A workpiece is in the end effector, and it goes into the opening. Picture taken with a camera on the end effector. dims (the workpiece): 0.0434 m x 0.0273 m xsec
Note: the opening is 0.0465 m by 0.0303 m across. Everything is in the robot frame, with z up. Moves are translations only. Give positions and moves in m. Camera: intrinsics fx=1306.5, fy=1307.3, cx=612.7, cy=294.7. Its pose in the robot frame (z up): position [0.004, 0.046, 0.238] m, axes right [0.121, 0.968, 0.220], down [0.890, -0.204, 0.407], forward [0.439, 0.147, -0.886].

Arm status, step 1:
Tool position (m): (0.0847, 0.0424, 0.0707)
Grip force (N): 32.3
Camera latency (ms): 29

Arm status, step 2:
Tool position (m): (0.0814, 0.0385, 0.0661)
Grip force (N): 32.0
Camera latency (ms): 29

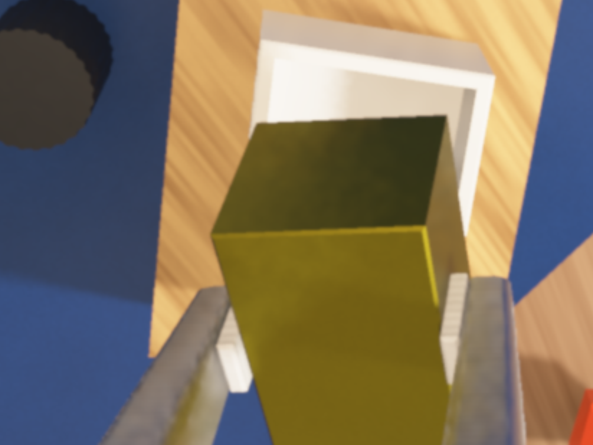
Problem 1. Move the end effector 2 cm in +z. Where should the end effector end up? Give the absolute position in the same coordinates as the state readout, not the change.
(0.0814, 0.0385, 0.0861)
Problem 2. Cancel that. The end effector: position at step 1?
(0.0847, 0.0424, 0.0707)
